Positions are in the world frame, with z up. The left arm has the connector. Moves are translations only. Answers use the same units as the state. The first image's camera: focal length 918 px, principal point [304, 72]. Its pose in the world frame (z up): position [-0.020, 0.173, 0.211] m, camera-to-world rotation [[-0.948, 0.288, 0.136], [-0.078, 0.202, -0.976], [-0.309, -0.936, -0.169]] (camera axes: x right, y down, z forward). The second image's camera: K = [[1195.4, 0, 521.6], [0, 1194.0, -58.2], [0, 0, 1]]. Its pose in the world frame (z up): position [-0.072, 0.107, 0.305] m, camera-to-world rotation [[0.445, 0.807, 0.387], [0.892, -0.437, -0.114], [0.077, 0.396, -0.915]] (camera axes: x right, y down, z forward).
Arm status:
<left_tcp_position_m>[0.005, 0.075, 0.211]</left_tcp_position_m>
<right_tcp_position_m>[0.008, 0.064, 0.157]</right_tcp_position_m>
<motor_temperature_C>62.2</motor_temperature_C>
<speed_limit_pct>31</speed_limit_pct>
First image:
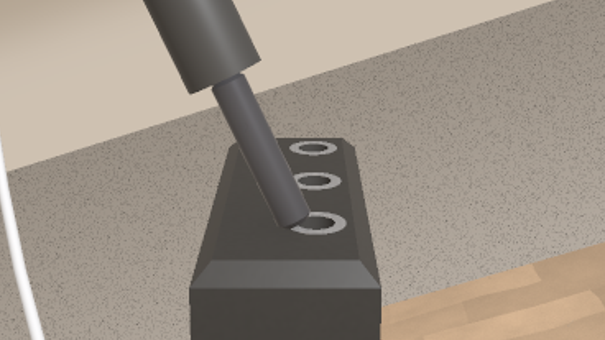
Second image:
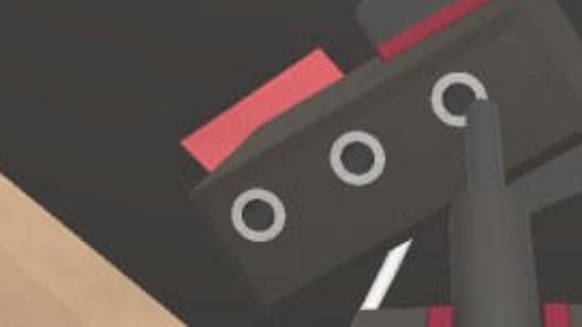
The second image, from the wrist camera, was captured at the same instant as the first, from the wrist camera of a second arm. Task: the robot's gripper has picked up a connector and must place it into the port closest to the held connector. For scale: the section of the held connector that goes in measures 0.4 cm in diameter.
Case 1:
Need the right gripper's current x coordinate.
0.008 m
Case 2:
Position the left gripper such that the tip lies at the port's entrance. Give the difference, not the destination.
[-0.002, -0.002, -0.001]
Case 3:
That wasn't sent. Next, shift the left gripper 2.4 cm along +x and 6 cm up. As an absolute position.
[0.029, 0.075, 0.271]
